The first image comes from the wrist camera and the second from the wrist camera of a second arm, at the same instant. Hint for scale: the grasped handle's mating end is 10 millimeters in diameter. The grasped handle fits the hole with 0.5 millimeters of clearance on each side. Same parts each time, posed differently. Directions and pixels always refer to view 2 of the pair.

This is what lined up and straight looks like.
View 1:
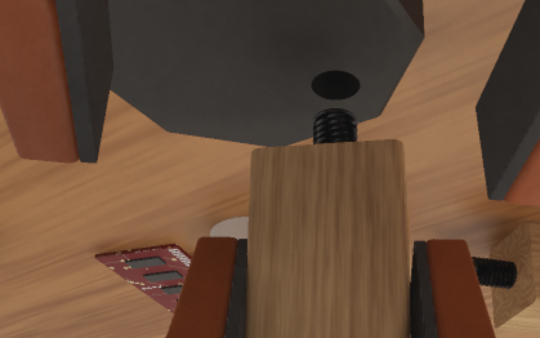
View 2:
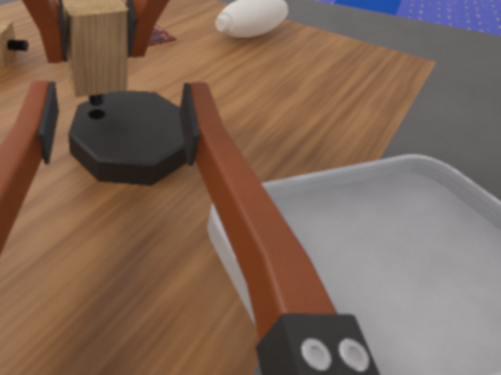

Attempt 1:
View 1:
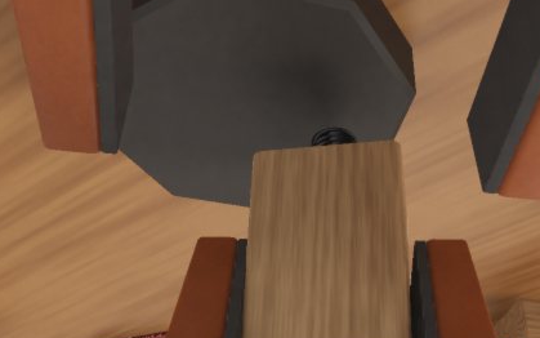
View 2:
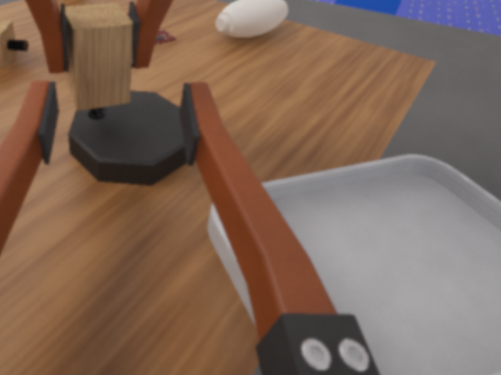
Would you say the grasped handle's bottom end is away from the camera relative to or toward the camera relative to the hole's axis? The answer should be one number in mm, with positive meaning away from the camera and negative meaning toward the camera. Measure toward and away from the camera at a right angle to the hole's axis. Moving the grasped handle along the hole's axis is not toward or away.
-7.1
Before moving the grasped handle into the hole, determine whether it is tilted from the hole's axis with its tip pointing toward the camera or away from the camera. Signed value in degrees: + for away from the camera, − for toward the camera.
0.8
